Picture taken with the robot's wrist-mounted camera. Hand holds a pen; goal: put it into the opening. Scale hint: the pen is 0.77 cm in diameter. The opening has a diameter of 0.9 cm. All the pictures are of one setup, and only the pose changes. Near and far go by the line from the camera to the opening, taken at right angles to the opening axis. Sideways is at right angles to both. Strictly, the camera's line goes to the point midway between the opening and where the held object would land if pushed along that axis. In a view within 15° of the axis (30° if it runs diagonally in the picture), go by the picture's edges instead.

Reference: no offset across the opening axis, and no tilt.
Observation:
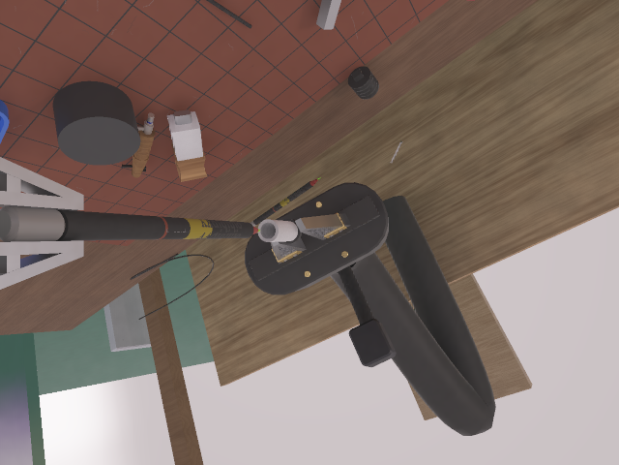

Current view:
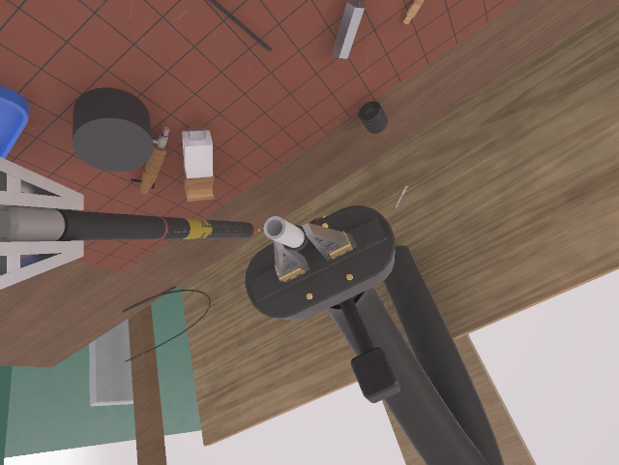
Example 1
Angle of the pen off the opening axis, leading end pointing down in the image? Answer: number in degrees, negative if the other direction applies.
-9
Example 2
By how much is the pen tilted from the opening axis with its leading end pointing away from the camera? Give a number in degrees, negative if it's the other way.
4
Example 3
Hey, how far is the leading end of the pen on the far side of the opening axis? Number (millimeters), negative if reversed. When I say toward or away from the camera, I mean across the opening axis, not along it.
4.5
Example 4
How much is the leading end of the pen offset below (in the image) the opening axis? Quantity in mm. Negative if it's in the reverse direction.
4.6
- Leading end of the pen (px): (259, 230)
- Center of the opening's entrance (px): (274, 227)
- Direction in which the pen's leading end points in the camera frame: [0.32, 0.01, 0.95]

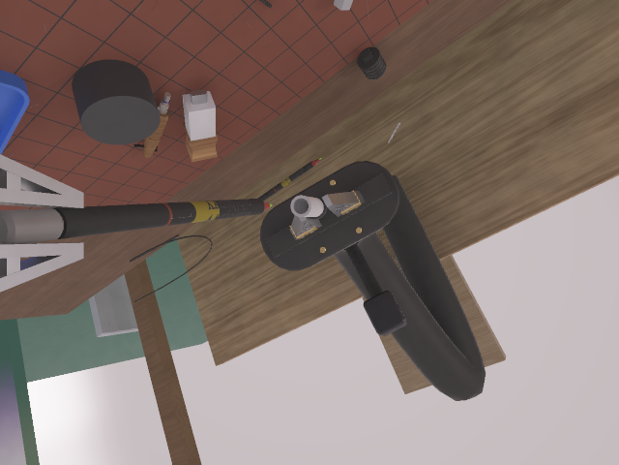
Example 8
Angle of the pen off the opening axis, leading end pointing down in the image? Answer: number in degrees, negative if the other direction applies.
-4
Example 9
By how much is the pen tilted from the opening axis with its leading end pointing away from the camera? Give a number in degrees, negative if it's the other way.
-7
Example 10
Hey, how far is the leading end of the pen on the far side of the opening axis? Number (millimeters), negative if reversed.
7.8
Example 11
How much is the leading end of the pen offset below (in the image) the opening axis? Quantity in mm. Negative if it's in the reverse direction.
0.8
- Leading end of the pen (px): (271, 205)
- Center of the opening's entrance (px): (300, 206)
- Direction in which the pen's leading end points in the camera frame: [0.38, -0.10, 0.92]

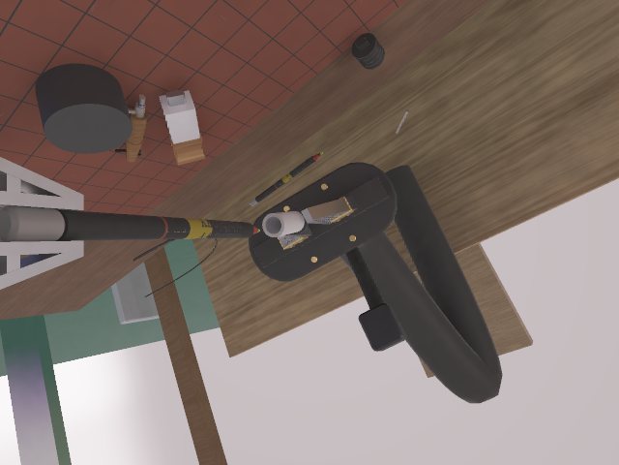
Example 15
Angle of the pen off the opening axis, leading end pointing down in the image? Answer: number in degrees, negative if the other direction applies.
5
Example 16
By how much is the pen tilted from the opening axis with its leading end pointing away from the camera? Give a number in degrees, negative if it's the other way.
1
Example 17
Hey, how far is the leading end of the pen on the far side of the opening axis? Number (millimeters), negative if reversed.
8.1
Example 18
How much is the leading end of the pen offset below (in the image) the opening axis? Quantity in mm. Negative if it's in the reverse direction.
1.4
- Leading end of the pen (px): (259, 230)
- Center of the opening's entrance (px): (273, 225)
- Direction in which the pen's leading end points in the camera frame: [0.32, 0.01, 0.95]

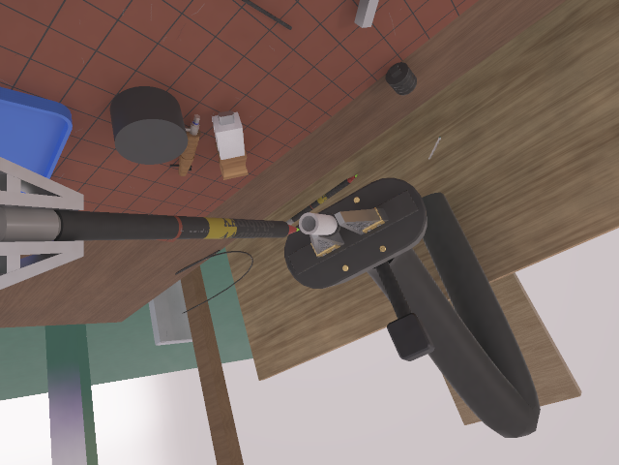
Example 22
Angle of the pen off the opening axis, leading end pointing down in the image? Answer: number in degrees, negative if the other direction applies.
-1
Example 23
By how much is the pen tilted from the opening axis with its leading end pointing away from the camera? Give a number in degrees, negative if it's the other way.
-7
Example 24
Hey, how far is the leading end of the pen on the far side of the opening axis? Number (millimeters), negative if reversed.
-6.9
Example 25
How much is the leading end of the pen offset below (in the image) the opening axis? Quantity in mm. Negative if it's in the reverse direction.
3.4
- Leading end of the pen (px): (298, 229)
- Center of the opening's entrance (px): (308, 223)
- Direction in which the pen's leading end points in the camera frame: [0.51, 0.00, 0.86]

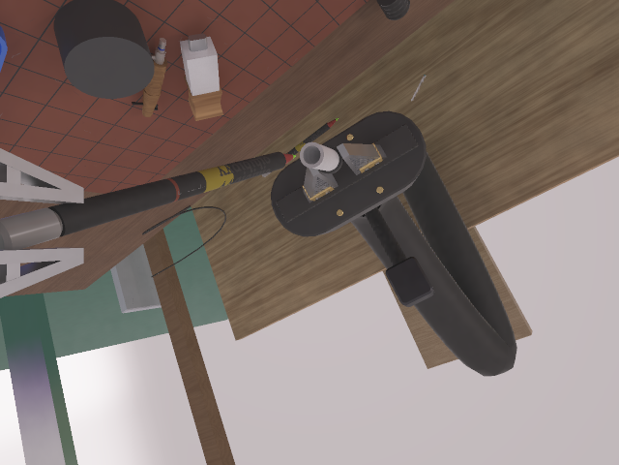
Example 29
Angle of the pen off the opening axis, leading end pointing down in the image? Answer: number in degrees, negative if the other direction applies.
-15
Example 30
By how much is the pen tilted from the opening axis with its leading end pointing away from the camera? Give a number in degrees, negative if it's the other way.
-8
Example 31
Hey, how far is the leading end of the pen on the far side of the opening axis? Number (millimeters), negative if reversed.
6.2
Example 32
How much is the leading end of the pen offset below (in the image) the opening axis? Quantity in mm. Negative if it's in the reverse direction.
2.3
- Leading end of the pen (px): (295, 155)
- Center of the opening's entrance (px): (311, 155)
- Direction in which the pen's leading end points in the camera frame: [0.49, -0.30, 0.82]

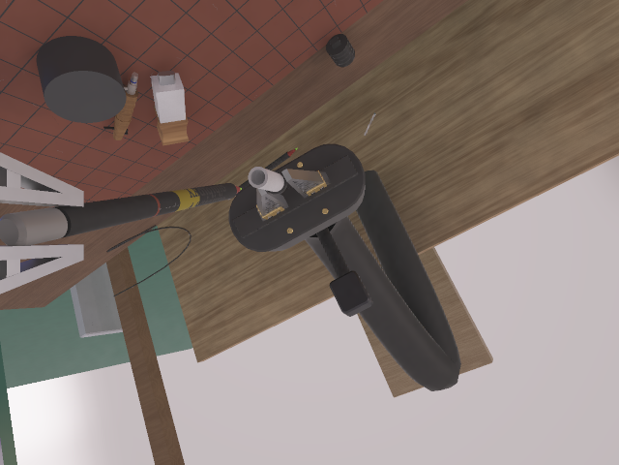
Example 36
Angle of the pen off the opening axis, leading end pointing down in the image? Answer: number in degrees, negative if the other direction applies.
-8
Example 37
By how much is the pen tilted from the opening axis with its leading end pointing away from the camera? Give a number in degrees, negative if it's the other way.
3
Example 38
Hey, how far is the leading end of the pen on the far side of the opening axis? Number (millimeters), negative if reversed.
-2.7
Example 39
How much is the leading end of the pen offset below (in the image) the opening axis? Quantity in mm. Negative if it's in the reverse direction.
8.3
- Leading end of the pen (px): (241, 188)
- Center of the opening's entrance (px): (257, 177)
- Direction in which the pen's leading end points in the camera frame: [0.23, -0.18, 0.96]

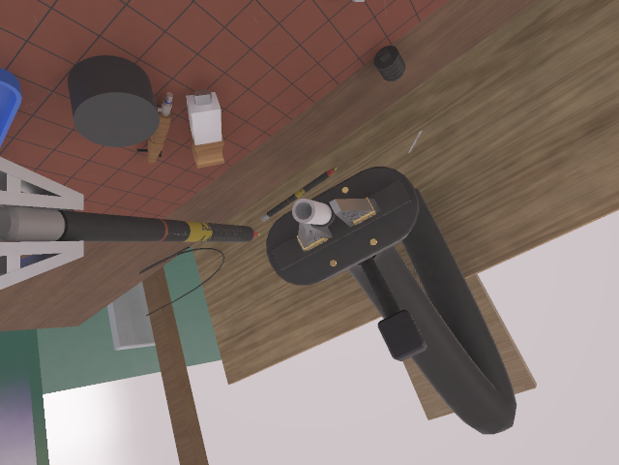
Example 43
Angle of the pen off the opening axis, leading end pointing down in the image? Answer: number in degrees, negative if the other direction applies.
1
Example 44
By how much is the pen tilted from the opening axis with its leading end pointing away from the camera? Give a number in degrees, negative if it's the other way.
0
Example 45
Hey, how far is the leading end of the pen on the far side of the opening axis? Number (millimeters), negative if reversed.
22.6
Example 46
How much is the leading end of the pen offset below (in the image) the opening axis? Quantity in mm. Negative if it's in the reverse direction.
13.9
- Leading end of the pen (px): (259, 234)
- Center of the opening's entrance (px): (303, 210)
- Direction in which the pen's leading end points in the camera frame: [0.32, 0.02, 0.95]
